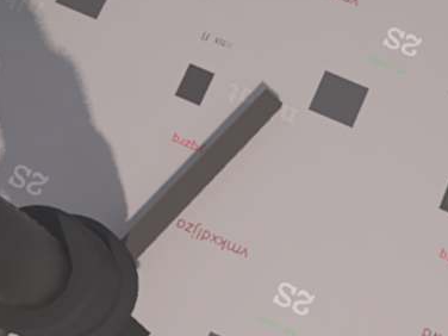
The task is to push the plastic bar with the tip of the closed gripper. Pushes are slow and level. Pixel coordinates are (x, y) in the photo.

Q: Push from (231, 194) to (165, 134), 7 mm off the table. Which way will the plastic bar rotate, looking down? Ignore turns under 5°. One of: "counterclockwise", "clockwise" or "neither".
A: counterclockwise
